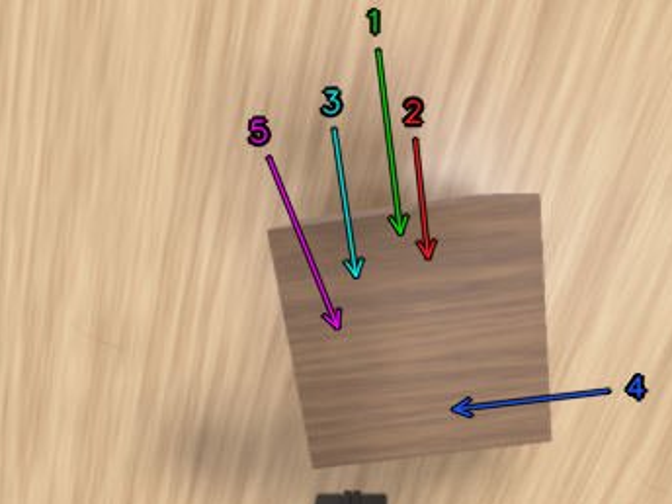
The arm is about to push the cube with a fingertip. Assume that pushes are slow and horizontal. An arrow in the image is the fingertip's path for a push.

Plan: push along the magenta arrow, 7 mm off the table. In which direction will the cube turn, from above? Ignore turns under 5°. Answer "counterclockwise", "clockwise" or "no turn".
counterclockwise

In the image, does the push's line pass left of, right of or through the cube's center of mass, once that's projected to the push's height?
Left of it

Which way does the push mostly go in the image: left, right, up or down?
down

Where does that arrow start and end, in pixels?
From [268, 157] to [337, 327]
